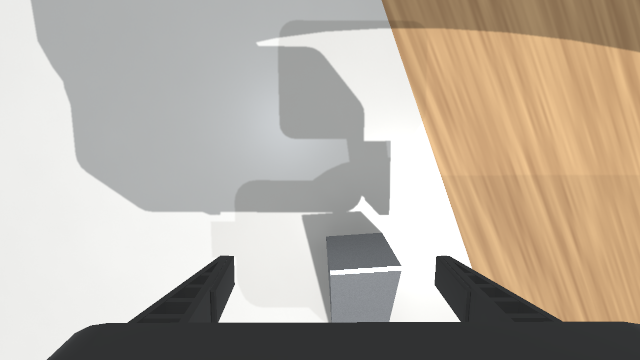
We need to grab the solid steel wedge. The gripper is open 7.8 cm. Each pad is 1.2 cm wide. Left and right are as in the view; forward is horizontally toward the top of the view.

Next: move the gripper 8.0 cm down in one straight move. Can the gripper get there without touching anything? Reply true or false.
false

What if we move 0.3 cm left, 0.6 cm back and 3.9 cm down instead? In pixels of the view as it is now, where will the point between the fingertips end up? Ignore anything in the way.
(325, 250)

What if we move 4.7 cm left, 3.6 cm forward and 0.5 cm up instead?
(205, 182)

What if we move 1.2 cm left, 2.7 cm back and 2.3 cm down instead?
(305, 306)

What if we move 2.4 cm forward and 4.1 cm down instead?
(330, 188)

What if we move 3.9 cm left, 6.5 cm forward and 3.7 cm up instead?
(199, 96)

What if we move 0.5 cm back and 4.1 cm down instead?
(330, 245)
